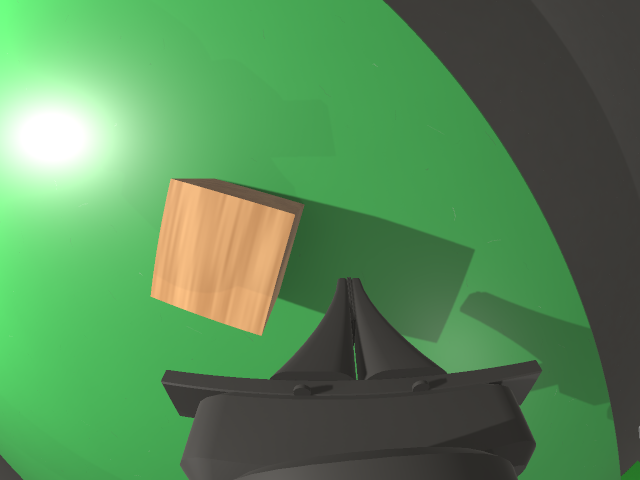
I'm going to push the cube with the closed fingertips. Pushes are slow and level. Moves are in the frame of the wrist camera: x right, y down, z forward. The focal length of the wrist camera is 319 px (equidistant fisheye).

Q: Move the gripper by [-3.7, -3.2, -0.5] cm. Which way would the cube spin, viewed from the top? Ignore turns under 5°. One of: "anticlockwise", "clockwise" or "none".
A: anticlockwise
